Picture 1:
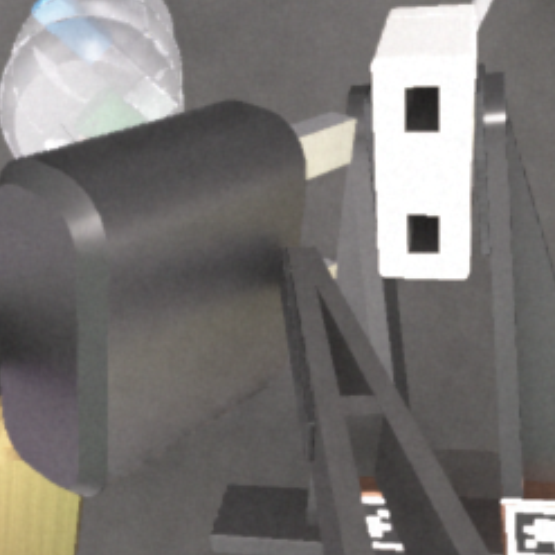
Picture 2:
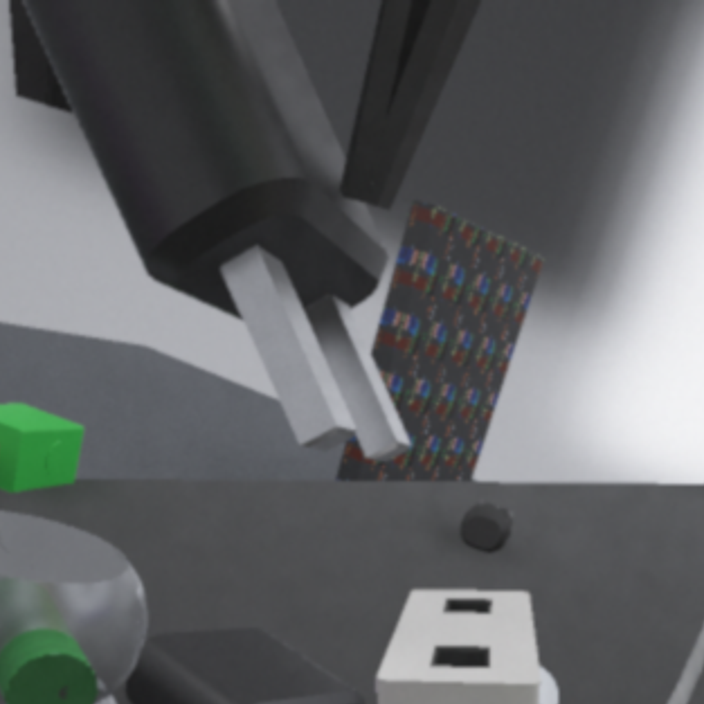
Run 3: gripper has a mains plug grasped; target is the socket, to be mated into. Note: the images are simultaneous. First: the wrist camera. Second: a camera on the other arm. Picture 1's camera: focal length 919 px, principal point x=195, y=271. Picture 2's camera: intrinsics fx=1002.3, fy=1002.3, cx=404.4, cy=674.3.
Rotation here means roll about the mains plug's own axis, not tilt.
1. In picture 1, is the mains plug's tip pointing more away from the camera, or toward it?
Away
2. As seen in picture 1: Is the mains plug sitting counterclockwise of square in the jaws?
No
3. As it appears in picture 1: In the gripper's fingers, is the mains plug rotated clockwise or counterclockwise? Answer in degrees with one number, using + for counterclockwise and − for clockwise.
-6
